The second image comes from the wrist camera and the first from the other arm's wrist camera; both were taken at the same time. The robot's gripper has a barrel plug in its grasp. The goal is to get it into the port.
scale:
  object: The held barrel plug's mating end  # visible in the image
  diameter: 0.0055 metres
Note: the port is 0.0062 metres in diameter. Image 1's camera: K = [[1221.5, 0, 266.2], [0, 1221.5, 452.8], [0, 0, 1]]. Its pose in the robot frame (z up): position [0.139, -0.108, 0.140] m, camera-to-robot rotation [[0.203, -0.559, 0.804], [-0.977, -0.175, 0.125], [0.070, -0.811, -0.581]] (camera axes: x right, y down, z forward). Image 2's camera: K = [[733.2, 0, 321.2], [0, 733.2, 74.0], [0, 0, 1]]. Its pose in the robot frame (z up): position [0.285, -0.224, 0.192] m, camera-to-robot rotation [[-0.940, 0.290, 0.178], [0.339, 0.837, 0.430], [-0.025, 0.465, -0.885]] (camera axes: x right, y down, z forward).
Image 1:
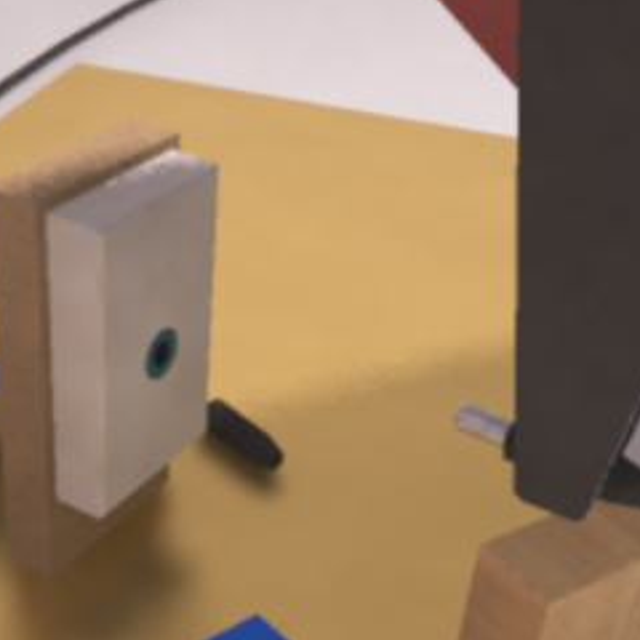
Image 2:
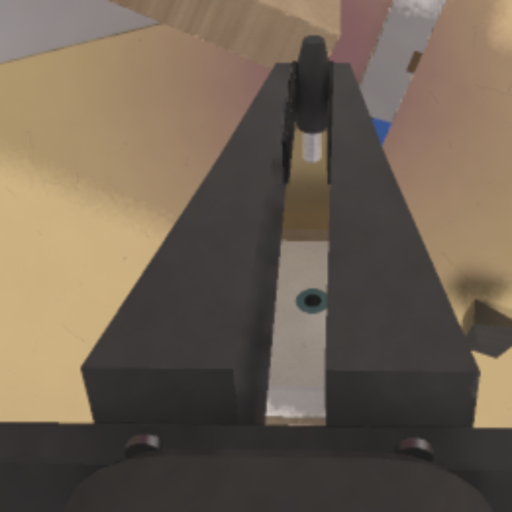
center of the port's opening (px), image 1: (161, 353)
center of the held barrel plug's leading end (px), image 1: (458, 414)
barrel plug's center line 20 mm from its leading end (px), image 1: (558, 456)
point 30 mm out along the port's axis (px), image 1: (281, 400)
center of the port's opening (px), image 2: (312, 300)
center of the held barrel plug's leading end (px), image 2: (311, 158)
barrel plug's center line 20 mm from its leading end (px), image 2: (312, 97)
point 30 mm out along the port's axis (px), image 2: (311, 233)
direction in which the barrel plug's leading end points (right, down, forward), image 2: [-0.02, 0.90, 0.44]
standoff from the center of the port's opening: 68 mm
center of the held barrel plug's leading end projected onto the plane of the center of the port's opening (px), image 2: (314, 328)
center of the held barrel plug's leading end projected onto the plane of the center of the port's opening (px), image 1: (160, 303)
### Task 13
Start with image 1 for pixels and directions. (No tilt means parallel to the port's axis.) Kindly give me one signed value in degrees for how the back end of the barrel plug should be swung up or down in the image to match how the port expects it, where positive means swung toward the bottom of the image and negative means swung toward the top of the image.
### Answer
-2°
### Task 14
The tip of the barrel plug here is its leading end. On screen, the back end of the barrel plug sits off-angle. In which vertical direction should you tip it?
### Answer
Up
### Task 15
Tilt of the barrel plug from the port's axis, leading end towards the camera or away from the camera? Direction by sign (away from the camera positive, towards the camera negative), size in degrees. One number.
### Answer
0
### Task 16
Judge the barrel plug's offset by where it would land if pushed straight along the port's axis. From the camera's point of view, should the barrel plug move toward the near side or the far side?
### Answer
Toward the far side.
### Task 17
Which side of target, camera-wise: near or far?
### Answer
Near.
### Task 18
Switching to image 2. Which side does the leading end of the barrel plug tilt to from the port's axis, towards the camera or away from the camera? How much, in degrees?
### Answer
1 deg towards
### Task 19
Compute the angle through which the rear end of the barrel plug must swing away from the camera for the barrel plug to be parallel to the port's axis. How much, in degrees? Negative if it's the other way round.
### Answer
-1
